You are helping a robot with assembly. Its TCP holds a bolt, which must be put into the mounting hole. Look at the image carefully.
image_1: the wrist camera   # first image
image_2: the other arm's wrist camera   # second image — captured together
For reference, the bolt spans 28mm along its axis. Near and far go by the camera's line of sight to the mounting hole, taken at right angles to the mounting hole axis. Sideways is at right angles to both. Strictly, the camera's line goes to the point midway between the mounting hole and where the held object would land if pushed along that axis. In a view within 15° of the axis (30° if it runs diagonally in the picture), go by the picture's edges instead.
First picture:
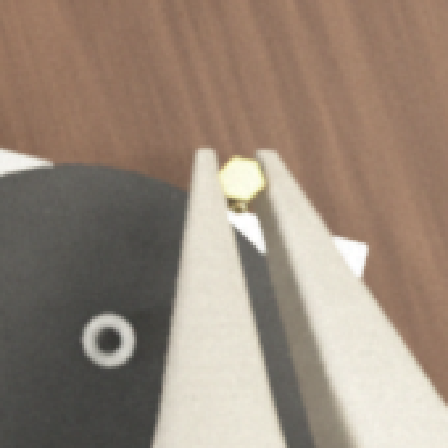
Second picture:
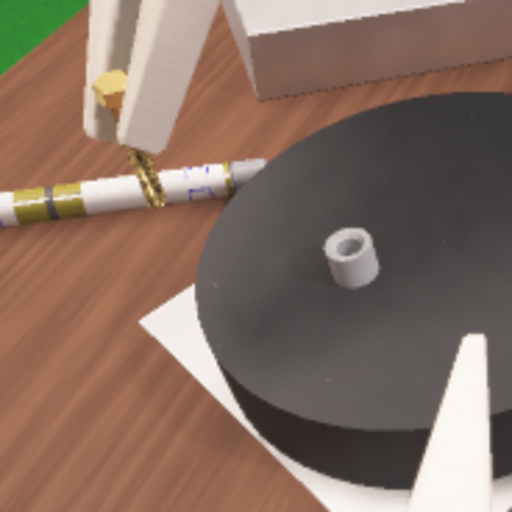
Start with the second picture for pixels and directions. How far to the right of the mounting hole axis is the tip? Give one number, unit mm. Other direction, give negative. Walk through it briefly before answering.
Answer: Tip at [157, 201], mounting hole at [347, 244]
Gap along the axis ≈ 21.7 mm
Pushed straight in, it lands at [194, 281]
Its miss has a component of 155.7 px left
Scale that way ≈ 4.82 px/mm
Offset = 155.7 / 4.82 = 32.3 mm
Final answer: -32.3
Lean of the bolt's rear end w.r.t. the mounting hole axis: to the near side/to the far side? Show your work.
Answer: Tip at [157, 201]
20 mm back along its center line: [125, 117]
If it were straight, that would be at [117, 117]
The difference has a component of 2.4 px to the near side
At about 3.06 px/mm, that's 2.4 / 3.06 = 0.8 mm
Its rear end leans asin(0.8 / 20) = 2° that way, so its tip points to the far side
Final answer: near side
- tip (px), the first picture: [238, 205]
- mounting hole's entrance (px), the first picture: [108, 340]
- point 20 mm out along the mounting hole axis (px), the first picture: [103, 335]
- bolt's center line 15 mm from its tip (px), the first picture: [239, 192]
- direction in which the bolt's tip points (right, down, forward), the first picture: [0.17, 0.14, 0.98]
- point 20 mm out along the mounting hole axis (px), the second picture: [323, 168]
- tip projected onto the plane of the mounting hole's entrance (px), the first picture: [228, 225]
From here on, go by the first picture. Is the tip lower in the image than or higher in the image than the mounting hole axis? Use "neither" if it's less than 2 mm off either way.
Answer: higher
